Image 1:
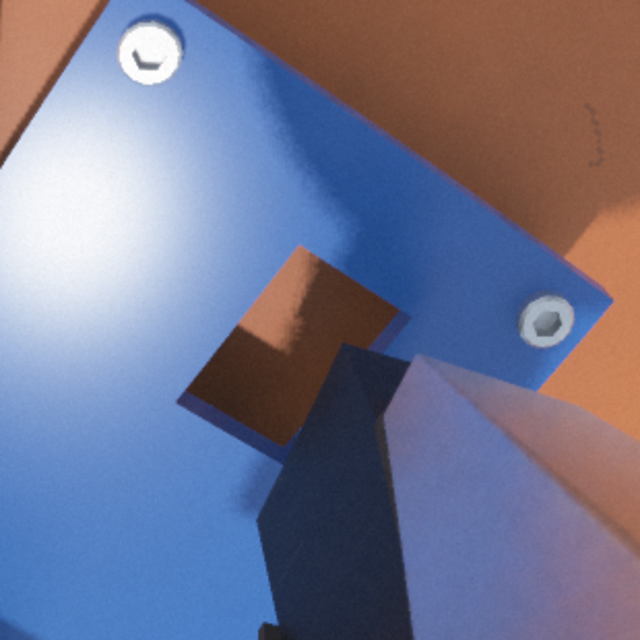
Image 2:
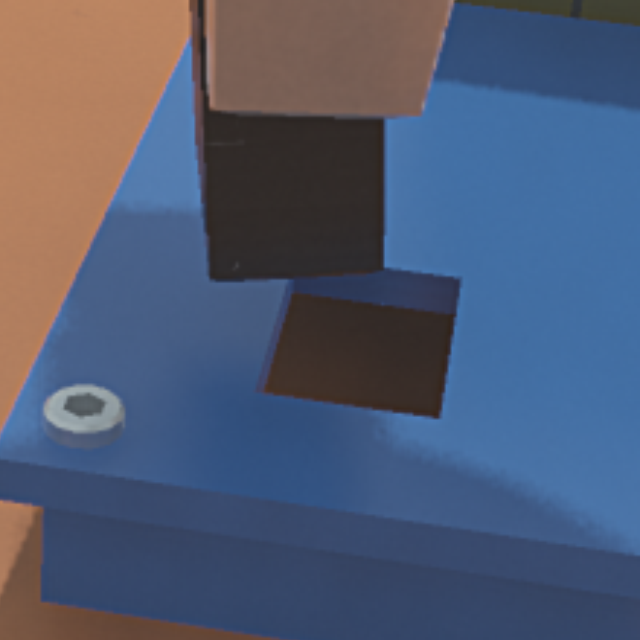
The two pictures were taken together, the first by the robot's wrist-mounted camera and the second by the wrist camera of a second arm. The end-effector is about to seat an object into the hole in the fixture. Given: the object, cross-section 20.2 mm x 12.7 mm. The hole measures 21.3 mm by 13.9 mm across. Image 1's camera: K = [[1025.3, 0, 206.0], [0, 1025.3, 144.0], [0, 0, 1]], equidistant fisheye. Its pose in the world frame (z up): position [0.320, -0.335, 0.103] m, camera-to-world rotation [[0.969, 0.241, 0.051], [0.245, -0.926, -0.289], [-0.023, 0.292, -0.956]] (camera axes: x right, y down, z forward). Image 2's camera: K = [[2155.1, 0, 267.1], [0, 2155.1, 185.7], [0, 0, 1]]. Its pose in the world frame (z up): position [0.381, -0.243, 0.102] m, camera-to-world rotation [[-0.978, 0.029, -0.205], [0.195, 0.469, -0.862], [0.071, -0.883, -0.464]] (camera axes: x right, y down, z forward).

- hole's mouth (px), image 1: (292, 361)
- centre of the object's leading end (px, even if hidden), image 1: (358, 446)
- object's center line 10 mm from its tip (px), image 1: (382, 509)
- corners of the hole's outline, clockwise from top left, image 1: (299, 244), (412, 317), (285, 466), (174, 402)
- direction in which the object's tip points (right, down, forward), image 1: [-0.08, -0.28, 0.96]
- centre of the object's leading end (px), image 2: (285, 212)
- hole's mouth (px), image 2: (363, 332)
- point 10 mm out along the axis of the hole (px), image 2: (375, 220)
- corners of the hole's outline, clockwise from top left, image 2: (295, 255), (461, 278), (440, 419), (254, 392)
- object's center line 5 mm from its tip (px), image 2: (284, 156)
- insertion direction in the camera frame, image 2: [-0.07, 0.88, 0.46]
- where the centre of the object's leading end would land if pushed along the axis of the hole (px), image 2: (276, 320)
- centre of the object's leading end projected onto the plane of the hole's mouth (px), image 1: (347, 393)
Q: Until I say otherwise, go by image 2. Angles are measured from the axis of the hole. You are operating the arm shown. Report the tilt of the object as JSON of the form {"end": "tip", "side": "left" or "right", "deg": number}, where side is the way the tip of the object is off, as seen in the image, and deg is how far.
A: {"end": "tip", "side": "right", "deg": 5}
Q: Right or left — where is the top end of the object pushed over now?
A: It is pushed over to the left.
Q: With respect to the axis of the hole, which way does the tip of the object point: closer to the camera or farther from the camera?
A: farther
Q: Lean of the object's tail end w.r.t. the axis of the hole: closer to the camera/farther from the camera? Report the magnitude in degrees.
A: 3° closer
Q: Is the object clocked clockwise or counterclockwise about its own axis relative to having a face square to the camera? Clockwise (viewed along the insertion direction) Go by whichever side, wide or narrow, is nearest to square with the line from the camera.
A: counterclockwise
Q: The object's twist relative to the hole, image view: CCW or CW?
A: CCW
